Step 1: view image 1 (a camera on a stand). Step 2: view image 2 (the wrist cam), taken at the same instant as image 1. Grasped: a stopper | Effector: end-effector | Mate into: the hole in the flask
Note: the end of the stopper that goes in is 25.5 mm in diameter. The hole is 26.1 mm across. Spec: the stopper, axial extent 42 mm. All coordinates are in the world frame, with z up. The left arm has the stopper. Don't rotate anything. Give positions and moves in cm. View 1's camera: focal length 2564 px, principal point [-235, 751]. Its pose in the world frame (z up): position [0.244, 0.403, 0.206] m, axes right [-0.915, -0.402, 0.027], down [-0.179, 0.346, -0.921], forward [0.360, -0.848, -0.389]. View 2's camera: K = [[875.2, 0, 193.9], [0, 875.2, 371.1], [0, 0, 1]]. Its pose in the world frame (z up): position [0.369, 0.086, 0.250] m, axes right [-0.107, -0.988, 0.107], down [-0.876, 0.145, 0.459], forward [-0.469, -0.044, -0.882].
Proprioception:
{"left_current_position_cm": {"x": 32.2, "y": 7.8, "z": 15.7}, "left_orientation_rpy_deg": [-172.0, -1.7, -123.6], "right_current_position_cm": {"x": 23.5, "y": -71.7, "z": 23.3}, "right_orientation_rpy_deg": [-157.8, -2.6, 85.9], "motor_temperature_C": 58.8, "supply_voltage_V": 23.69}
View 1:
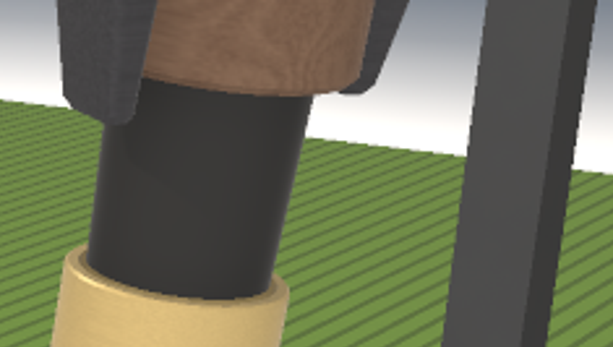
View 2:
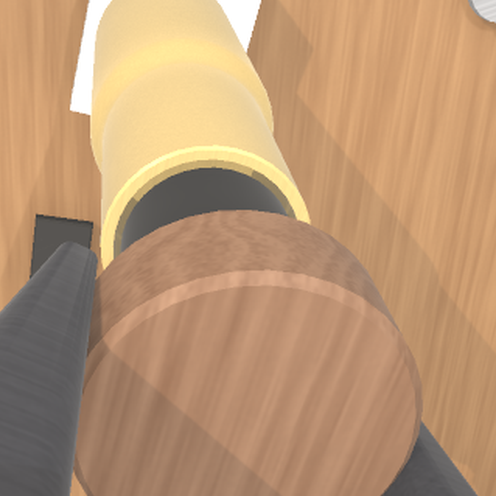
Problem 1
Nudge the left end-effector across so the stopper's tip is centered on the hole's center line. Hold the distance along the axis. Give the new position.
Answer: {"x": 32.2, "y": 7.8, "z": 15.7}
